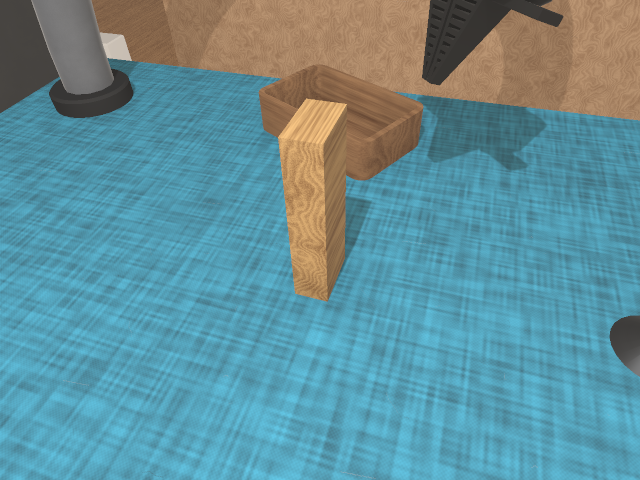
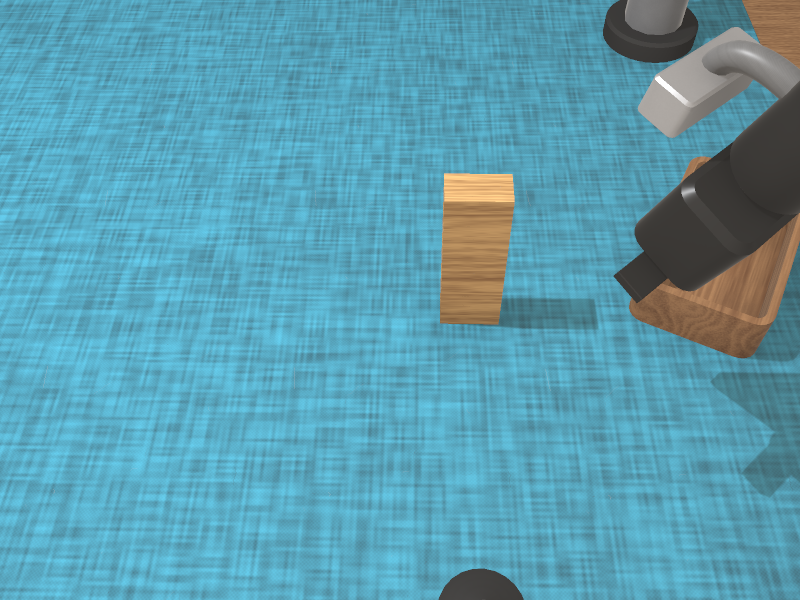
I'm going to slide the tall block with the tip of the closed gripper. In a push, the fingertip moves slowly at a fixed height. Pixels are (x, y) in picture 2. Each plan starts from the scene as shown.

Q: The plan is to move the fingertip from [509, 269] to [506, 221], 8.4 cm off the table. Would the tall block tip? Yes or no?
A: Yes

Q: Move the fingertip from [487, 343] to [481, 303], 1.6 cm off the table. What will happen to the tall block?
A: It slides, and turns counterclockwise by about 30° (seen from above).

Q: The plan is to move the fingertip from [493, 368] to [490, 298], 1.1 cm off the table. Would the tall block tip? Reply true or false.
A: false
